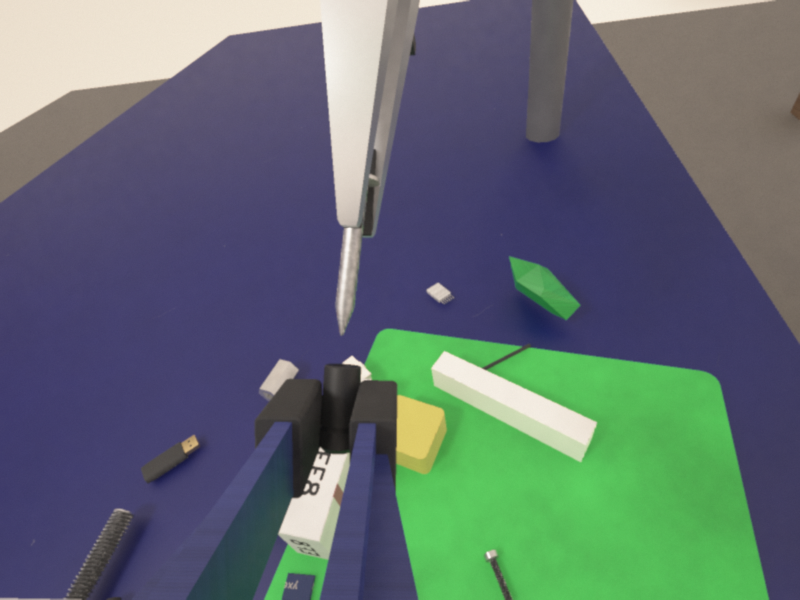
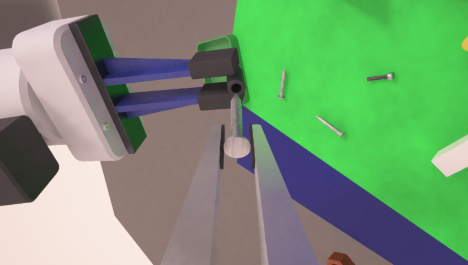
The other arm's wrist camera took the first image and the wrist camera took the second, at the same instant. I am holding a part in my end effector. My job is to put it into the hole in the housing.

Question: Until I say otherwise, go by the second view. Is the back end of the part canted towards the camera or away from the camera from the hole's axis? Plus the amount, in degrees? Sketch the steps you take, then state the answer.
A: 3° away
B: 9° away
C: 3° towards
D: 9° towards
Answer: If it were straight, the part would be seen about 28° from end-on
It's seen about 31° from end-on
Its back end leans 31 - 28 = 3° away from the camera, so its tip points towards the camera
Answer: A

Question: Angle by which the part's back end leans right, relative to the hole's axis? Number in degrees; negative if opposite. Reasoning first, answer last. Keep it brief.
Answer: Tip at (235, 93)
30 mm back along its center line: (236, 126)
If it were straight, that would be at (239, 123)
The difference has a component of 3.3 px left
At about 2.13 px/mm, that's 3.3 / 2.13 = 1.5 mm
Its back end leans asin(1.5 / 30) = 3° that way, so its tip points right
Answer: -3

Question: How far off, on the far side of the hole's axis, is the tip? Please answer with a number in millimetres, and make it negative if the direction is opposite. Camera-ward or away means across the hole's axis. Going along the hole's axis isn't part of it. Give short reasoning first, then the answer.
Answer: The second view: tip at (235, 93), hole at (236, 88)
The first view: tip at (341, 335), hole at (343, 365)
Let g be the gap along the axis, d the offset away from the second view's camera, and s the offset to the right in the second view
s ≈ -0.7 mm
In the second view it looks 2.9 mm out along the axis: 0.45 g + 0.9 d = 2.9
In the first view it looks 8.5 mm out along the axis: 0.99 g - 0.02 d + 0.1 s = 8.5
Solving: g = 8.6 mm, d = -1.1 mm
Answer: -1.1
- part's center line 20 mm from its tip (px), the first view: (349, 265)
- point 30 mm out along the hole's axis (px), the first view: (350, 261)
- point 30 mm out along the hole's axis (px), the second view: (239, 115)
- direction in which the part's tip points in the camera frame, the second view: [-0.01, -0.62, 0.78]
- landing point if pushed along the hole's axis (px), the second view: (235, 86)
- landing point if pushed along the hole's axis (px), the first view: (339, 365)
